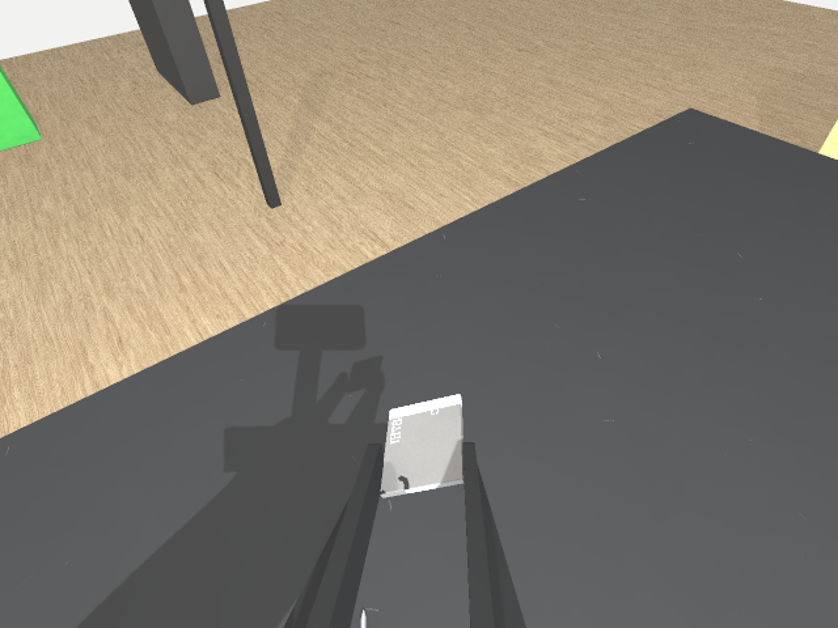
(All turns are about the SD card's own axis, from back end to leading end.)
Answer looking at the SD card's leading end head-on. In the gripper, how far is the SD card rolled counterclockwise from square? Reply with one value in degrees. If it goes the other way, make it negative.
-16
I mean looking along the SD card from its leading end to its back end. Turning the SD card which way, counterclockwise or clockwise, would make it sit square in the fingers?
Counterclockwise
